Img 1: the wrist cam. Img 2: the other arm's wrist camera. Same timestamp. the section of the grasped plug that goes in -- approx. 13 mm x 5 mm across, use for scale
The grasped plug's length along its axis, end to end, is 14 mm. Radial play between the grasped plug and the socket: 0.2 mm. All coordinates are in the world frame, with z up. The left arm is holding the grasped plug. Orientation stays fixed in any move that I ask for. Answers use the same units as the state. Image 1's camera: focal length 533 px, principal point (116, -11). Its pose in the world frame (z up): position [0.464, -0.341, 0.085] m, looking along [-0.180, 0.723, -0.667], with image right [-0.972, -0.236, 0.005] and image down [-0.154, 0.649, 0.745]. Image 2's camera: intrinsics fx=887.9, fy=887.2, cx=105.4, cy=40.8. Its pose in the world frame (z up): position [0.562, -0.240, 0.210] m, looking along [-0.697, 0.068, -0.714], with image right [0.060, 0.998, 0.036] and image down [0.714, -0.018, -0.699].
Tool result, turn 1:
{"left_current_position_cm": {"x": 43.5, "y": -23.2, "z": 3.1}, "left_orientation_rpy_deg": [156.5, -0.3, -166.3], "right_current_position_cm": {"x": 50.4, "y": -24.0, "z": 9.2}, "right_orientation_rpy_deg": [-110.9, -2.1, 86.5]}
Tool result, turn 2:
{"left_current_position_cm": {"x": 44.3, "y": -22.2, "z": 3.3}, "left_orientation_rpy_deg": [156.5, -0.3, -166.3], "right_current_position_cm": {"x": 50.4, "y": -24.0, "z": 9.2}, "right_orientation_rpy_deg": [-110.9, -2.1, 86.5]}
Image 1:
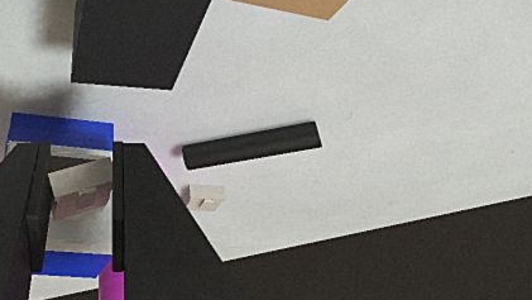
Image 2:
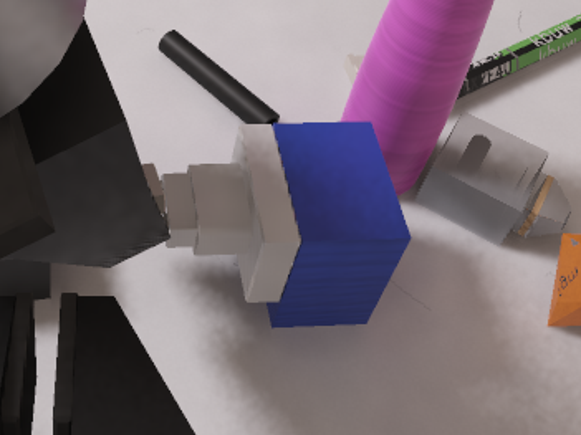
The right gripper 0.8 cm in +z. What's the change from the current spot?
{"x": 0.0, "y": 0.0, "z": 0.8}
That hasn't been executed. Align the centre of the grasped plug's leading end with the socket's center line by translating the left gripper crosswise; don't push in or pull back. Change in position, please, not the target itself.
{"x": 0.0, "y": 0.0, "z": -0.9}
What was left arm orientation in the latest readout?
[156.5, -0.3, -166.3]
